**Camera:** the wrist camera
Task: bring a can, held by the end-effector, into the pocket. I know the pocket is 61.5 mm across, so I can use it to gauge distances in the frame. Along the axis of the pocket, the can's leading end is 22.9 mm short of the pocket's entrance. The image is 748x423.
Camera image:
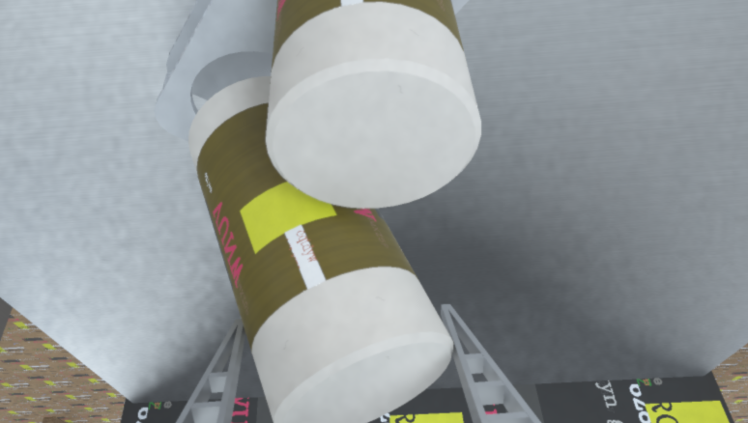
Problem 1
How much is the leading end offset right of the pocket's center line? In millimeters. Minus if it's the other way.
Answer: 0
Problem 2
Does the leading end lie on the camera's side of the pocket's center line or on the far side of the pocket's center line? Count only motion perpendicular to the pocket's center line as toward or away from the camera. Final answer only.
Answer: camera's side
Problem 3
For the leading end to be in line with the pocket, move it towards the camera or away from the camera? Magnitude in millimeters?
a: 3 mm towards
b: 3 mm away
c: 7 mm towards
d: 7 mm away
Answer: d
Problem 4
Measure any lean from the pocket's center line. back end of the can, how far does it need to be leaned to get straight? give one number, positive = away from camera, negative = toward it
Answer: +7°
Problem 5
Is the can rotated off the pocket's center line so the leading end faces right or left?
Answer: left
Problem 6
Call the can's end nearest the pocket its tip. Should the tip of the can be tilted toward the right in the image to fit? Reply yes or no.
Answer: yes
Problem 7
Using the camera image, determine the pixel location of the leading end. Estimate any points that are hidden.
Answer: [256, 130]
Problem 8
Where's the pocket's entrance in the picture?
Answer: [257, 104]
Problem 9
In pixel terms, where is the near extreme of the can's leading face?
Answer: [258, 77]
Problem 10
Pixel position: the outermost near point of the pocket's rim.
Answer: [263, 52]
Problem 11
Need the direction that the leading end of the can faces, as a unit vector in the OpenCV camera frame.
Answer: [-0.37, -0.71, 0.60]
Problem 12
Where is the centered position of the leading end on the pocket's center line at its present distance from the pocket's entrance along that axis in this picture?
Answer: [254, 140]
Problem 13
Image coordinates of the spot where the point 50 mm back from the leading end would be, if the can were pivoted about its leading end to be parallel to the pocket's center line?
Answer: [246, 226]
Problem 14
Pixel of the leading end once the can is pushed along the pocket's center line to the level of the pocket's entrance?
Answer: [259, 94]
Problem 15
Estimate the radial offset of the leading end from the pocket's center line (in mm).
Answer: 7 mm
